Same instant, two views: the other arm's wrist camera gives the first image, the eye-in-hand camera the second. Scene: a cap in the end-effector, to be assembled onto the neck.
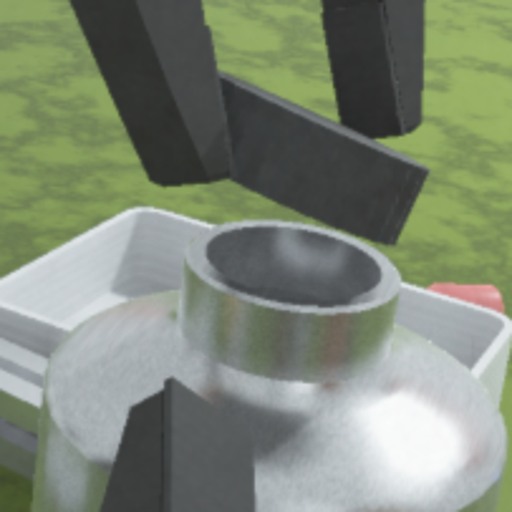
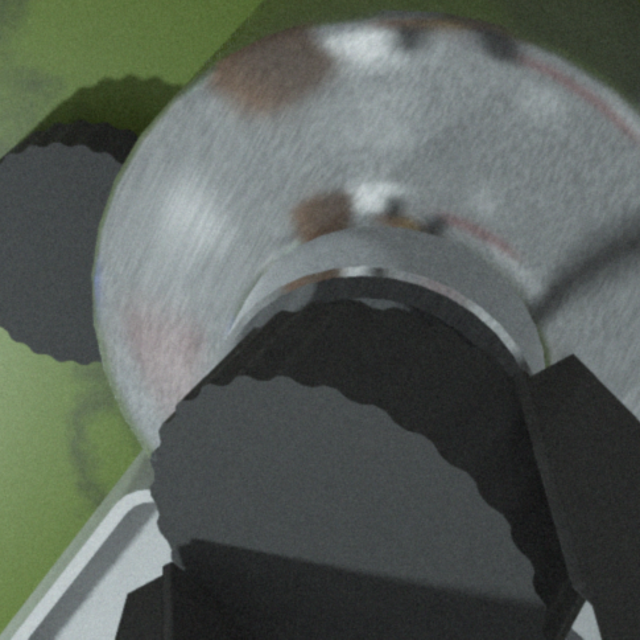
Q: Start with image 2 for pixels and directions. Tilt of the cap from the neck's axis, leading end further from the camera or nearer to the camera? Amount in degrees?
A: 14 degrees nearer
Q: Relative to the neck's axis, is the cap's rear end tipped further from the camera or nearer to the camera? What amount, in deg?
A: 14 degrees further
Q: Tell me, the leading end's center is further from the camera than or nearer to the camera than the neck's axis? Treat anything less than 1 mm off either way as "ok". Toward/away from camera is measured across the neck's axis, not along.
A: Nearer
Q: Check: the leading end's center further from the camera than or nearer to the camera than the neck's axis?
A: Nearer
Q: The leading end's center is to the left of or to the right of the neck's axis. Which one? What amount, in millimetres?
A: 4.1 mm right
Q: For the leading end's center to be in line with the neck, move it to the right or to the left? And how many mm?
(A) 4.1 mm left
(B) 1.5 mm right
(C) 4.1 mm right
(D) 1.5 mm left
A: A
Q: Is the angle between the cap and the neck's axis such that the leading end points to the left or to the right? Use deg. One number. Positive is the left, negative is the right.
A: -17
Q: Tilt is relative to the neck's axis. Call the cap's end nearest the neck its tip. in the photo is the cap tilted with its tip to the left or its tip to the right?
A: right
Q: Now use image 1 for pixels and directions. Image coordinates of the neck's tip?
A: [293, 260]
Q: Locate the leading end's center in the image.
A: [279, 189]
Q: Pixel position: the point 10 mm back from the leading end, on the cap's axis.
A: [303, 136]
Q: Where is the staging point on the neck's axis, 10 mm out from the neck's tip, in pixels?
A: [300, 207]
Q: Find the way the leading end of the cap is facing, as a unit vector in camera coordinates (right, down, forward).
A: [-0.41, 0.91, 0.04]
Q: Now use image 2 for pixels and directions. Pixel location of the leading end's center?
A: [397, 480]
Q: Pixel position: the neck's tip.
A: [370, 423]
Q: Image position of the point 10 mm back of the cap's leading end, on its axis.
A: [352, 539]
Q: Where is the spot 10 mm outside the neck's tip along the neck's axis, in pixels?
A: [358, 468]
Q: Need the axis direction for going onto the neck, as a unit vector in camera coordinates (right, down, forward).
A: [0.27, -0.37, 0.89]
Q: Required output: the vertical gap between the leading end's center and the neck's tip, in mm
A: 13.3
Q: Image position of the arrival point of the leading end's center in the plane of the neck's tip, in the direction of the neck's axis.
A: [410, 419]
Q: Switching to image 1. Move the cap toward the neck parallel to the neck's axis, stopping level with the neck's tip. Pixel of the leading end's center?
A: [269, 261]
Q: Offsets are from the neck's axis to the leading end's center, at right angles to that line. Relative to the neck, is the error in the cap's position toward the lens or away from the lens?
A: Toward the lens
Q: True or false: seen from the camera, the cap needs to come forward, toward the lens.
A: False
